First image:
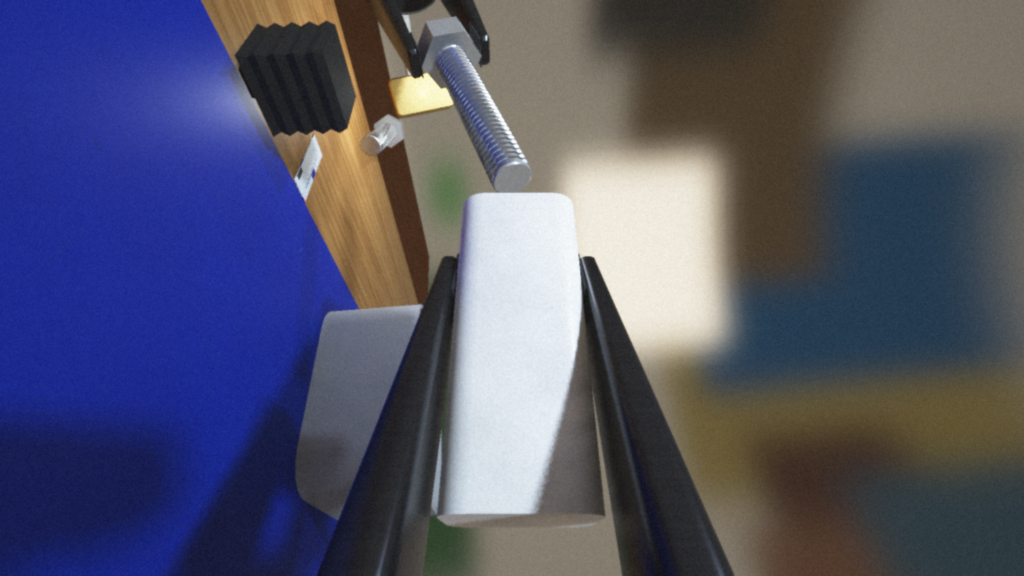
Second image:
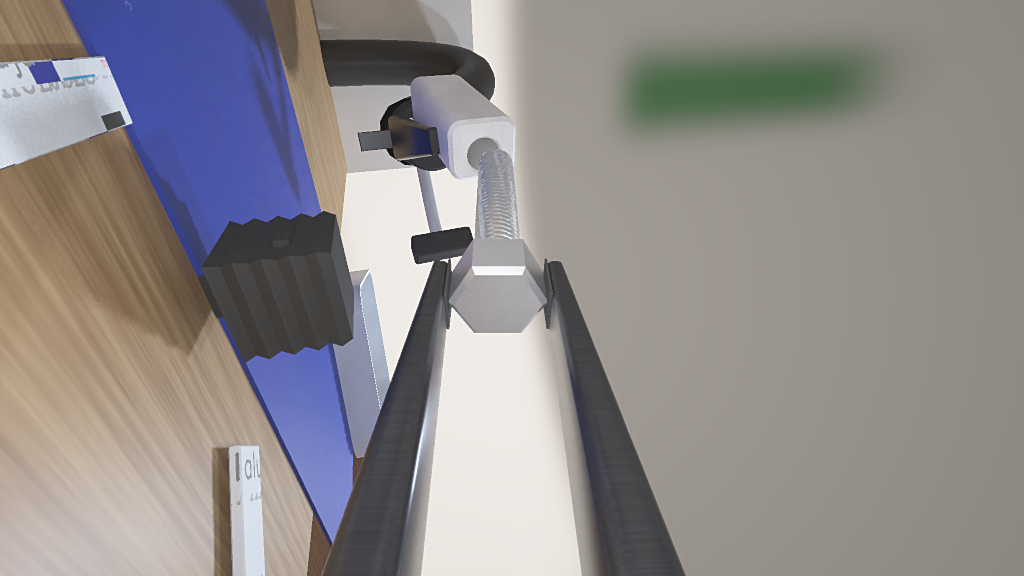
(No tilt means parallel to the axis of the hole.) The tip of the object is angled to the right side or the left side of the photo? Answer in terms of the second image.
It is angled to the right side.

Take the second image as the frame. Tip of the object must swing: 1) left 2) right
1

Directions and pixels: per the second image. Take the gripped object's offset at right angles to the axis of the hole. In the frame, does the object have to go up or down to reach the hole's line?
It has to go down in the frame.

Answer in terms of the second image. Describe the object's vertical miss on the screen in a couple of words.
Too far up

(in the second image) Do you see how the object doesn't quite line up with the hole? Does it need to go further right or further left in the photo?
It needs to go further right.

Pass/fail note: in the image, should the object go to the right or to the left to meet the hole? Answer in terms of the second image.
To the right

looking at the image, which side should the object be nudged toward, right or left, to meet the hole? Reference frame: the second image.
right
